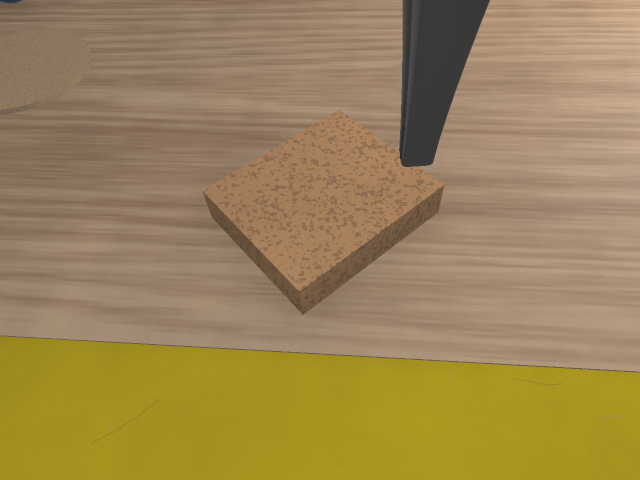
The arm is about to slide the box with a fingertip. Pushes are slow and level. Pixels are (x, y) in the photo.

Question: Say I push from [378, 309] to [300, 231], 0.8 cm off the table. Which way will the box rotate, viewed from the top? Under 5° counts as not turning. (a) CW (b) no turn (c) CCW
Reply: a
